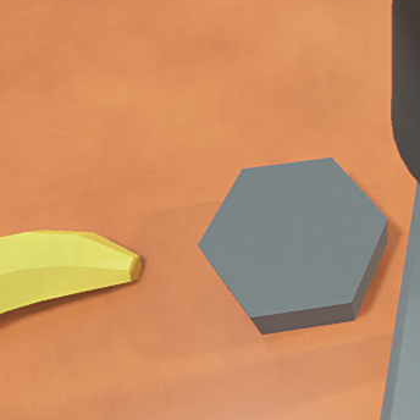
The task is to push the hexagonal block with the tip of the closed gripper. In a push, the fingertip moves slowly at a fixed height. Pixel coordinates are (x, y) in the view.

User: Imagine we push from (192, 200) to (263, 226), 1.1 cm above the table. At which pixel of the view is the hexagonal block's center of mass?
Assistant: (297, 243)

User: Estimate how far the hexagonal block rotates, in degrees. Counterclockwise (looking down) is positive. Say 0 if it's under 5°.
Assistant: 0
